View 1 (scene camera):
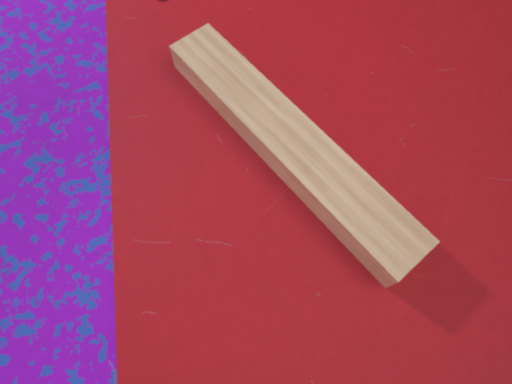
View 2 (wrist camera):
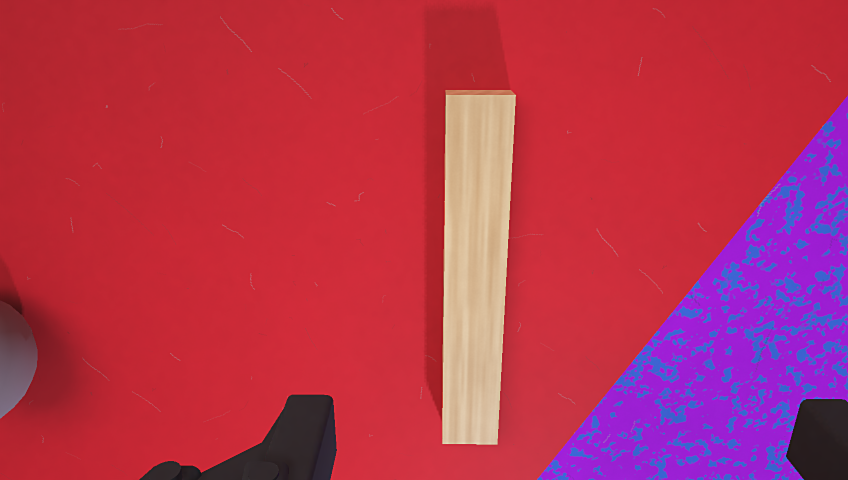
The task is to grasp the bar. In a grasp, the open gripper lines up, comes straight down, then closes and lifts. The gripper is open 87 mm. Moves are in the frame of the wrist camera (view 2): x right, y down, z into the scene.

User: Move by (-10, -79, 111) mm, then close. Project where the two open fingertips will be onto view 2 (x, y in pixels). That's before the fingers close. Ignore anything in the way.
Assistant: (353, 126) and (582, 126)

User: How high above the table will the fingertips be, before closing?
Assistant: 7 mm

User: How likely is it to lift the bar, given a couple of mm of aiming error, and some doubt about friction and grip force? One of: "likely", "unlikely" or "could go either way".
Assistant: likely
